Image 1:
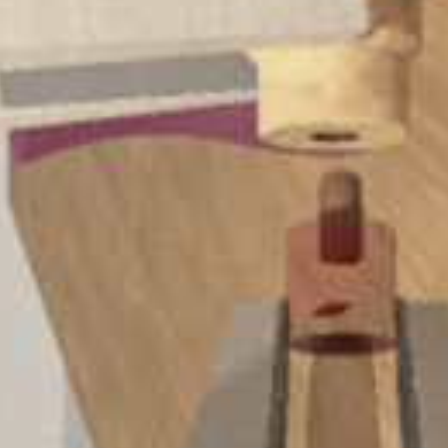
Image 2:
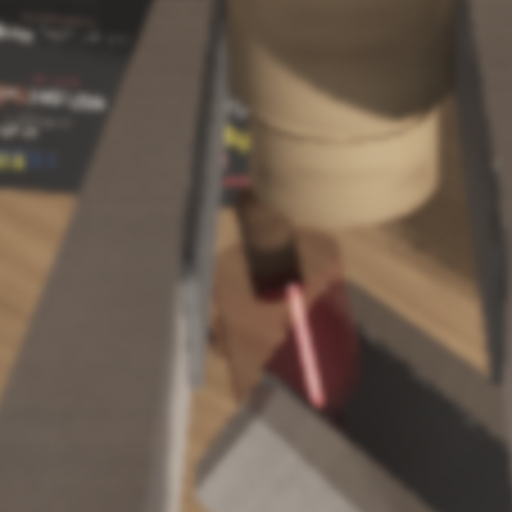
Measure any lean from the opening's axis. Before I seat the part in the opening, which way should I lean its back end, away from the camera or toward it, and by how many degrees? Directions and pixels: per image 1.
Away from the camera, by 10.6 degrees.
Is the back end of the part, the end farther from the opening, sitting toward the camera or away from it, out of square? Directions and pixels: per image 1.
Toward the camera
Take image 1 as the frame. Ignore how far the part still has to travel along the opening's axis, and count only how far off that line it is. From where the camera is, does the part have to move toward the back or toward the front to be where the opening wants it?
front
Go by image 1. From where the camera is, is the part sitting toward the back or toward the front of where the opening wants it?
back
